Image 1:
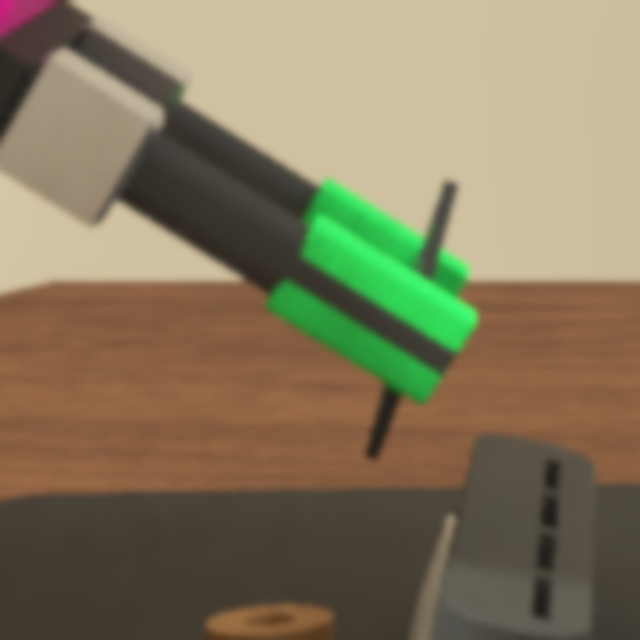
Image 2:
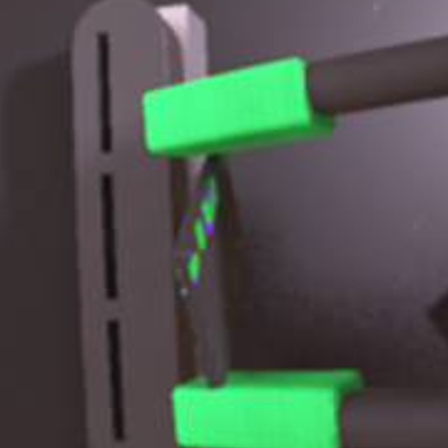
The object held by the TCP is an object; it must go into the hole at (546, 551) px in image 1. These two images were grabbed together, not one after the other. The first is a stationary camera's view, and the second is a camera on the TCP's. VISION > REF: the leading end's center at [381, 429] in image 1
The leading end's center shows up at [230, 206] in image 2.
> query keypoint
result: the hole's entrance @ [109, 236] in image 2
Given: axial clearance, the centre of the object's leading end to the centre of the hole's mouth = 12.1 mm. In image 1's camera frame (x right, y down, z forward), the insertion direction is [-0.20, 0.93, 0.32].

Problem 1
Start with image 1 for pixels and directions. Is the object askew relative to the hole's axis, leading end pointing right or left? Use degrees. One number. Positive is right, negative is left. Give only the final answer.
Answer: -1
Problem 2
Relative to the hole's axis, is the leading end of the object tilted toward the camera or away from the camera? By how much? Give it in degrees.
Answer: 32° toward
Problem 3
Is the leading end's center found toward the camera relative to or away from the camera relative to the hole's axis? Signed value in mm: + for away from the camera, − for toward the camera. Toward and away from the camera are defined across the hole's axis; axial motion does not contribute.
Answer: -4.2
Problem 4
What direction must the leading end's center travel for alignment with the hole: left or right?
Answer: right
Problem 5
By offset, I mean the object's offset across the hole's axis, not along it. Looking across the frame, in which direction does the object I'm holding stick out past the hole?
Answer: To the left.
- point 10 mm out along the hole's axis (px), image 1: [564, 481]
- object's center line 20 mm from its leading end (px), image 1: [417, 296]
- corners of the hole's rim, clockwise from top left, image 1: [539, 531], [556, 535], [554, 572], [535, 568]
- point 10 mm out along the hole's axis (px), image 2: [91, 236]
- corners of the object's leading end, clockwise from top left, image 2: [210, 142], [223, 140], [248, 264], [237, 265]
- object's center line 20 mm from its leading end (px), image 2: [213, 276]
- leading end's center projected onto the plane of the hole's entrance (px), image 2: [240, 208]
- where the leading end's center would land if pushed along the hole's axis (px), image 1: [361, 514]
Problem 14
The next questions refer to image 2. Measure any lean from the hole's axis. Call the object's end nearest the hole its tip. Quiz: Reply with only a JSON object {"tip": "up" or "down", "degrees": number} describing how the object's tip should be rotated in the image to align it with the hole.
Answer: {"tip": "down", "degrees": 32}
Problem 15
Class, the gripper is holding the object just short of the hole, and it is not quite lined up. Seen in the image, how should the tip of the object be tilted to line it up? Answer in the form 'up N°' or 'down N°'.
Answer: down 32°
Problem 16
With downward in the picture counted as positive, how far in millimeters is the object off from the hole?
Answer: -5.1 mm
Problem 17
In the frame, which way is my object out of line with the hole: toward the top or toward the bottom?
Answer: top
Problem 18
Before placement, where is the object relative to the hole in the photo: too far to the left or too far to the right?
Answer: It's too far to the right.
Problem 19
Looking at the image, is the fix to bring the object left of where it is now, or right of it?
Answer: The fix is to bring it left.
